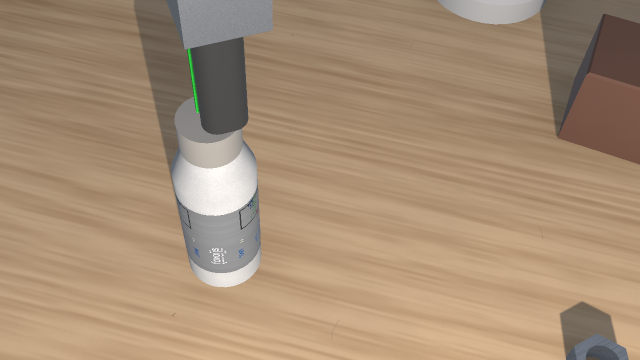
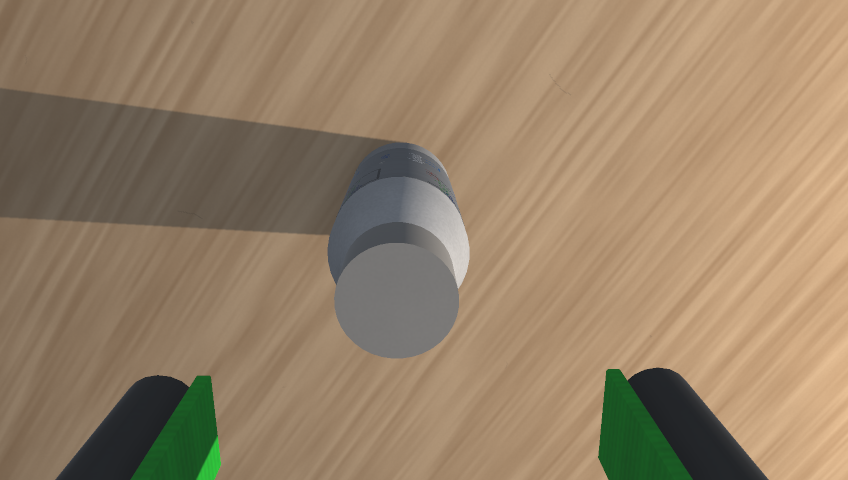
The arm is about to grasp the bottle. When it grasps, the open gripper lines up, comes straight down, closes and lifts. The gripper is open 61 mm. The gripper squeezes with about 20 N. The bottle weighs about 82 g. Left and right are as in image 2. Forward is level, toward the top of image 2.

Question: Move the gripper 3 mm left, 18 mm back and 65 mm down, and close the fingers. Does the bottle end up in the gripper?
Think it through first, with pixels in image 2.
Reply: Open fingertips: (284, 341) and (512, 337)
Their height above the table: 90 mm
Way in: clear.
The fingers overlap it by 22 mm from their tips.
They meet a corner or a slope.
That's too steep for friction to hold.
Answer: No.

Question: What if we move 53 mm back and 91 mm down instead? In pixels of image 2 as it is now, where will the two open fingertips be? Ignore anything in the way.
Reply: (314, 404) and (504, 401)

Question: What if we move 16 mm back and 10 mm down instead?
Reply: (241, 465) and (578, 458)

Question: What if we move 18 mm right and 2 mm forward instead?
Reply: (333, 409) and (715, 403)
